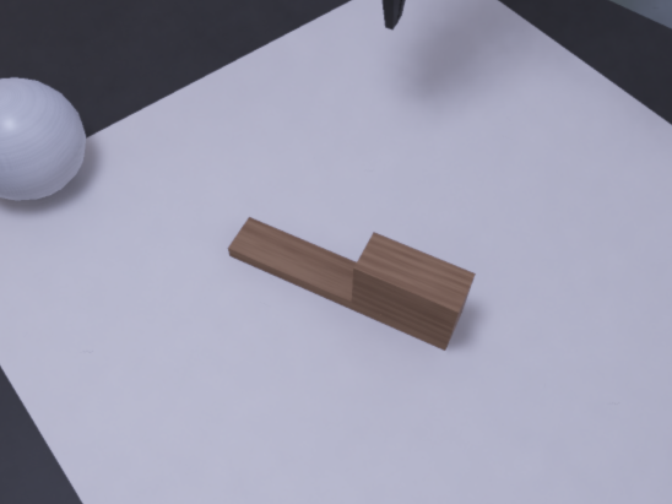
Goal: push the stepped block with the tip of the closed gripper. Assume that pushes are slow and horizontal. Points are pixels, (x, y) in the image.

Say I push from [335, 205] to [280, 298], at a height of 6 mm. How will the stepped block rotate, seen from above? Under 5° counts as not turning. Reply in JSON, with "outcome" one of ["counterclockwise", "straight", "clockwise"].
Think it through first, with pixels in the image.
In the image, it goes mostly down.
The center of mass is at [384, 285]. Projected to the push's height, it's at [383, 297].
The push's line passes left of the center of mass.
Pushing down, left of the center of mass, turns it counterclockwise.
Answer: {"outcome": "counterclockwise"}
